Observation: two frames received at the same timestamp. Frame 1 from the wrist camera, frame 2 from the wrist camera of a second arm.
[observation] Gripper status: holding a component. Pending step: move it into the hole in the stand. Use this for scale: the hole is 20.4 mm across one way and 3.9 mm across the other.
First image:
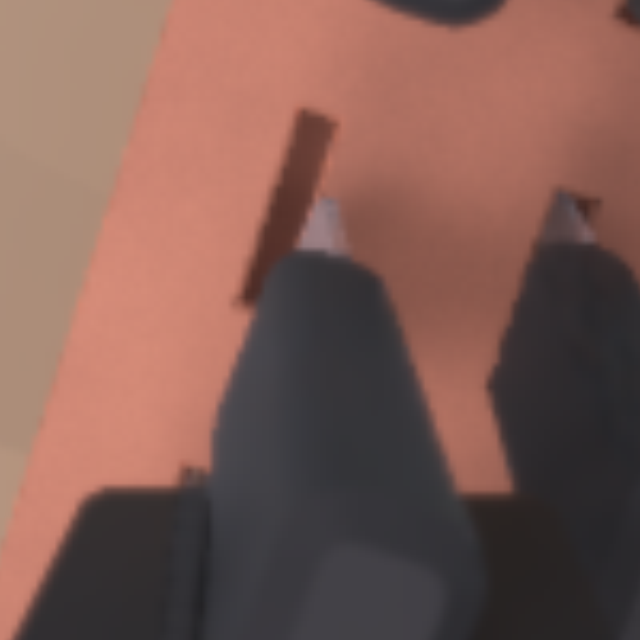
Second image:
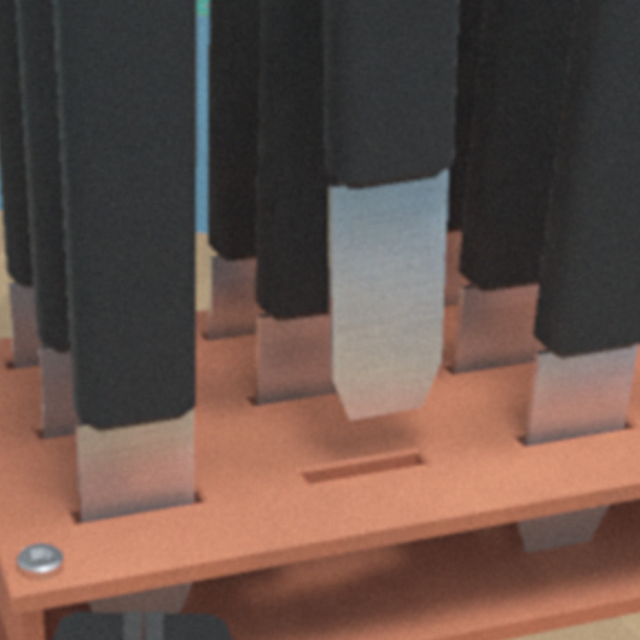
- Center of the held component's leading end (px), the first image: (291, 274)
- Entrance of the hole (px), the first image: (288, 214)
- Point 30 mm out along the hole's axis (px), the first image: (281, 280)
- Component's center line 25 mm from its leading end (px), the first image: (297, 325)
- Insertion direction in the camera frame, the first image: [0.00, -0.18, 0.98]
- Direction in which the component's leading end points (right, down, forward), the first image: [-0.03, -0.13, 0.99]
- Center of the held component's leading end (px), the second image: (385, 412)
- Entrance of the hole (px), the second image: (364, 465)
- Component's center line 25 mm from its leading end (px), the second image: (387, 268)
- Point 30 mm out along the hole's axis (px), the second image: (376, 296)
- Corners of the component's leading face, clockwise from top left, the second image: (348, 418), (420, 405), (422, 407), (349, 420)
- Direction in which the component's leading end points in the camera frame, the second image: [0.07, 0.87, 0.49]
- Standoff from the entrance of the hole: 8.2 mm
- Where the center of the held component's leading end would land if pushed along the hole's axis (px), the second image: (382, 456)
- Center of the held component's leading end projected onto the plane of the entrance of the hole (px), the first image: (293, 256)

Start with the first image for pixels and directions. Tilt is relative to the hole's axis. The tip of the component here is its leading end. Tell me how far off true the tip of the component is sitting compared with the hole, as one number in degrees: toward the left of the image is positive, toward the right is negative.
2°

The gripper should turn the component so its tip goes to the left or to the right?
So the tip goes to the right.

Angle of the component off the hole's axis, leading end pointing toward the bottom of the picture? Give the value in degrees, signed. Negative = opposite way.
2

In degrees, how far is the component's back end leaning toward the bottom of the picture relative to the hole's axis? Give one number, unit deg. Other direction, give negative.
-2

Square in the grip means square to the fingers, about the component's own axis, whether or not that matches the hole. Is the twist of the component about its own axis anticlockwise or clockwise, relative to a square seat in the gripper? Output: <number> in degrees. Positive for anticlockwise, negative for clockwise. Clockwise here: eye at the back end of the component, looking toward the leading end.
-20

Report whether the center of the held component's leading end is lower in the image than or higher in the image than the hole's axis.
Lower

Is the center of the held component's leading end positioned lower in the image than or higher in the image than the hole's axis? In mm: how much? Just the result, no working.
Lower, 4.2 mm

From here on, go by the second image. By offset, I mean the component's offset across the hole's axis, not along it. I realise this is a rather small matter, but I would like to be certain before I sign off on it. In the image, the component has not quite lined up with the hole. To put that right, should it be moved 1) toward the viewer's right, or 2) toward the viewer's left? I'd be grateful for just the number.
2

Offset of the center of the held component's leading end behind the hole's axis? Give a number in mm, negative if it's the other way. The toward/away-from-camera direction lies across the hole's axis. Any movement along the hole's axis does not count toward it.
3.3

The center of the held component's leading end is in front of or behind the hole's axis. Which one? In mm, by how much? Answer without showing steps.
Behind, 3.3 mm
